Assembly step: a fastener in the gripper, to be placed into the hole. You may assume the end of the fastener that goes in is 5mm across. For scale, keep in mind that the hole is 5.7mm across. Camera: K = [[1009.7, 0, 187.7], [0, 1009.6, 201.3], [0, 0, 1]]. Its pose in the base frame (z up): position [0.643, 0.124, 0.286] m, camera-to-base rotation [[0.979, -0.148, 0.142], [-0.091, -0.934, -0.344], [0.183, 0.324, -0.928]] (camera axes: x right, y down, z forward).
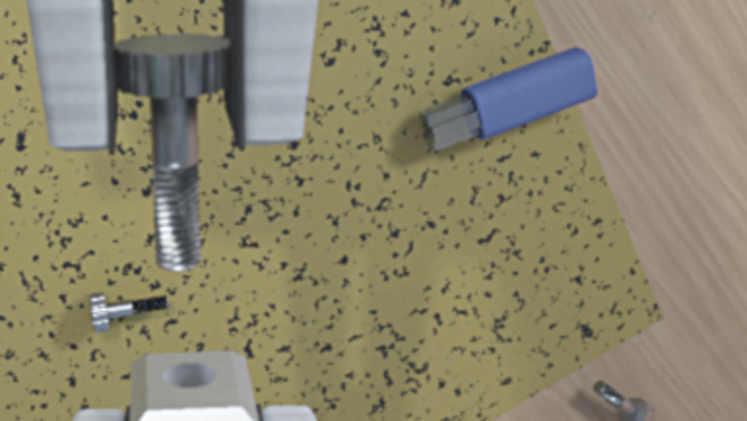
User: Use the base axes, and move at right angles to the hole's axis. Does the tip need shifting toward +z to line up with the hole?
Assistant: Yes
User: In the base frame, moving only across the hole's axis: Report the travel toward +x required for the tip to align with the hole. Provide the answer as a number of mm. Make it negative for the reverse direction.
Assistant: 0.3
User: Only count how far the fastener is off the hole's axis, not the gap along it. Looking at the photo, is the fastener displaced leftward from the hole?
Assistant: Yes
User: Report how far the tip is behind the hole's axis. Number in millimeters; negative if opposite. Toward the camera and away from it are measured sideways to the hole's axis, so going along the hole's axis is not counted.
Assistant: 3.6
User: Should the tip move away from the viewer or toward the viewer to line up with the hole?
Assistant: Toward
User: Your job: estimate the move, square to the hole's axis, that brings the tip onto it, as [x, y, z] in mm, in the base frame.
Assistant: [0.3, 0.0, 3.7]
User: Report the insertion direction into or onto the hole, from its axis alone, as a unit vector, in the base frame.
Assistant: [-0.07, -1.00, 0.01]
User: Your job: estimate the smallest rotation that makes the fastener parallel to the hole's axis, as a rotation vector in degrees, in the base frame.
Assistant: [0, 0, 0]
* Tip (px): (178, 262)
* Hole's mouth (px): (189, 375)
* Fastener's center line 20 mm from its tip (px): (172, 77)
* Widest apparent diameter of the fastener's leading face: 45 px
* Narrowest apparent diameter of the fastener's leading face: 17 px
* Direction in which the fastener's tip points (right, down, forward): [0.02, 0.95, 0.33]
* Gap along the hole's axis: 11.5 mm
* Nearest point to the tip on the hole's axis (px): (187, 275)
